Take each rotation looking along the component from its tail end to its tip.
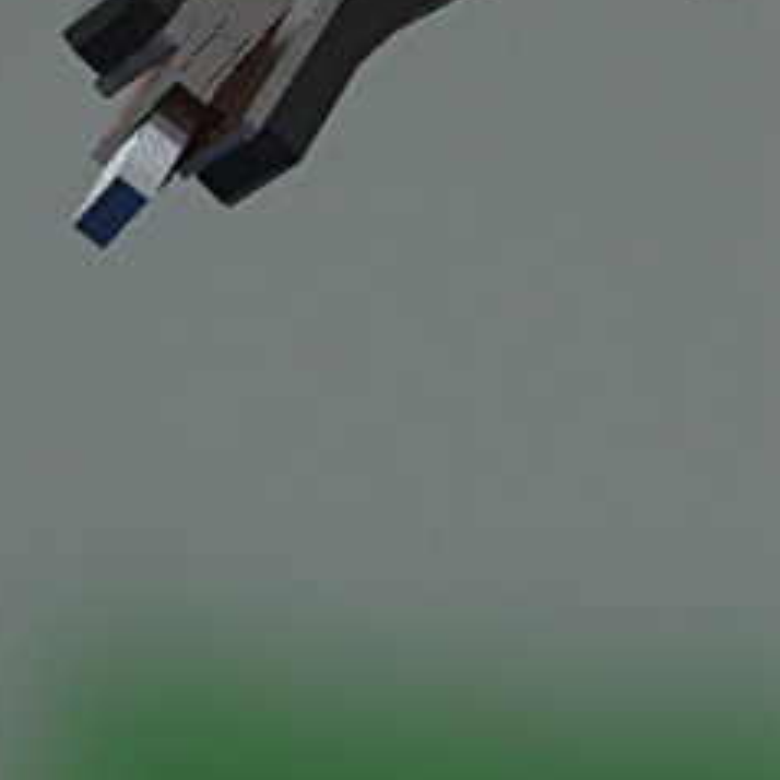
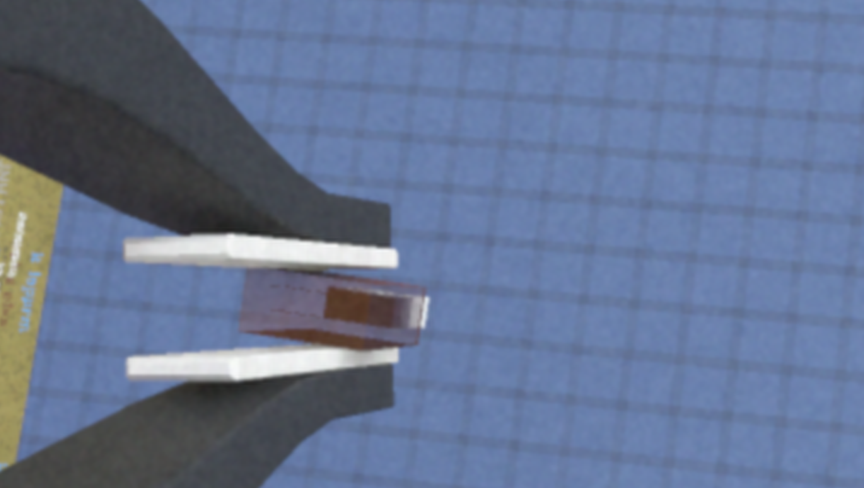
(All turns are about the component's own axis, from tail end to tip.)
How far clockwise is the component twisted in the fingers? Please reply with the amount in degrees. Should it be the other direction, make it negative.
9
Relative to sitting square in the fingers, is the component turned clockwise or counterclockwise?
Clockwise
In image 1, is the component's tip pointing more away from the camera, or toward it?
Toward
